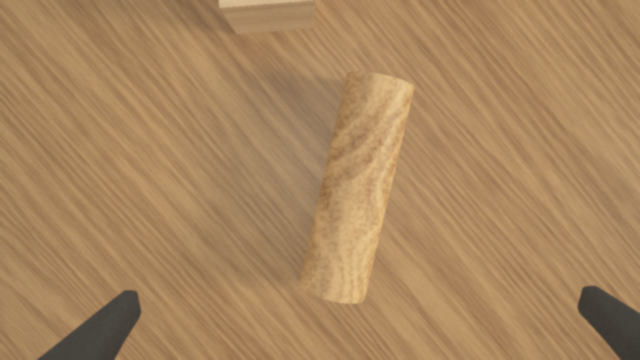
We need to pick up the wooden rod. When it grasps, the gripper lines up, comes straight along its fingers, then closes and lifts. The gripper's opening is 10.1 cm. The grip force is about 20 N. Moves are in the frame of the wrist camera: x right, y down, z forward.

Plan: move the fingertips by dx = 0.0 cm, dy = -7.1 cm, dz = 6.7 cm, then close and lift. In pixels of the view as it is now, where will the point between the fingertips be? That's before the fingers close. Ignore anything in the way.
(344, 64)

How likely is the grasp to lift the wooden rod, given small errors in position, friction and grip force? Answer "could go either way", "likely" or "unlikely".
unlikely

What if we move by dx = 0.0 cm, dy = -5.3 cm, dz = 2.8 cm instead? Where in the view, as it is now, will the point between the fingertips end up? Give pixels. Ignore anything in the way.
(351, 92)

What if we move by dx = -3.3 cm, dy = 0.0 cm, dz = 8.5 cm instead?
(264, 245)
